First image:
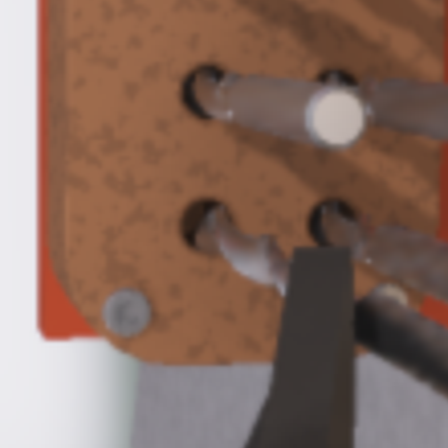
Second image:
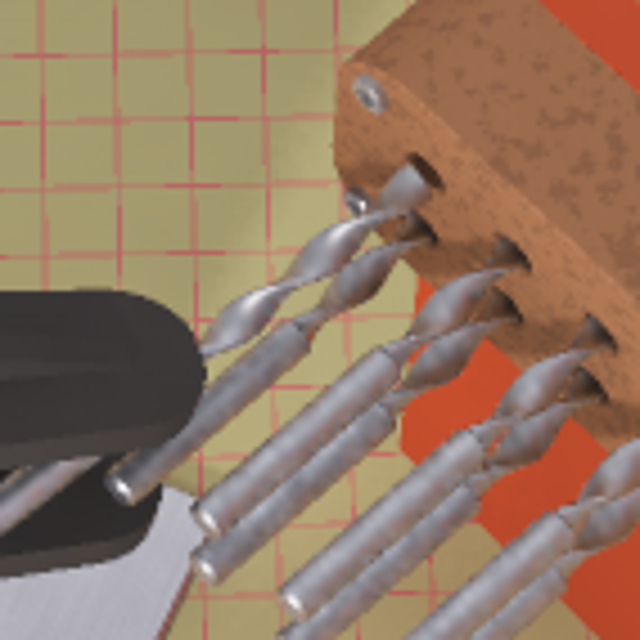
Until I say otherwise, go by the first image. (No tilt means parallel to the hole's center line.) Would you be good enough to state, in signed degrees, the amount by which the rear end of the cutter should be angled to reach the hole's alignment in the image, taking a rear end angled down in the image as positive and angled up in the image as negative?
-7.0°
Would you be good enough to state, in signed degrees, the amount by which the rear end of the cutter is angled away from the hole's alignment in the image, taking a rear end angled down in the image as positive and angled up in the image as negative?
+7.0°
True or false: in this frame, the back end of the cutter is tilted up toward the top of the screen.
False
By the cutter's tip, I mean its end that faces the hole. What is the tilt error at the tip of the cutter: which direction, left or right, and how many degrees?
Left, 11.2°
